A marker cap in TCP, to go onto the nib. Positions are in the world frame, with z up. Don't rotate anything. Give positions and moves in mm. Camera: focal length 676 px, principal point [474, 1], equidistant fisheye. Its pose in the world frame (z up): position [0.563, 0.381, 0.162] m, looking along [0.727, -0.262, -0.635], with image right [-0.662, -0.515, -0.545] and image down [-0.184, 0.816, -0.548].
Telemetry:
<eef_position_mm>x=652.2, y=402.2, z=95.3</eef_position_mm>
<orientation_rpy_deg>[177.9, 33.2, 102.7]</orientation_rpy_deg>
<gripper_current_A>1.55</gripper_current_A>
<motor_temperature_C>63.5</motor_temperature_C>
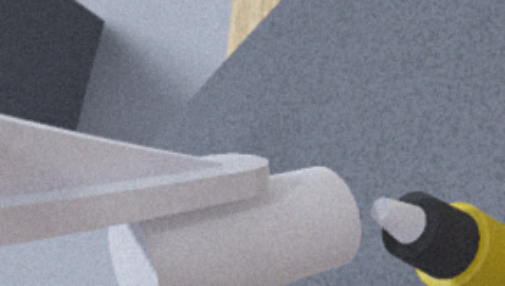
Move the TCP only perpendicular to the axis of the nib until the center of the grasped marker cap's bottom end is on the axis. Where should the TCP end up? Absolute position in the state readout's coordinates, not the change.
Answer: x=647.5, y=396.1, z=95.3

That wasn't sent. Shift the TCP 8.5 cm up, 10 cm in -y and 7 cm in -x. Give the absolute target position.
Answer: x=582.2, y=302.2, z=180.3
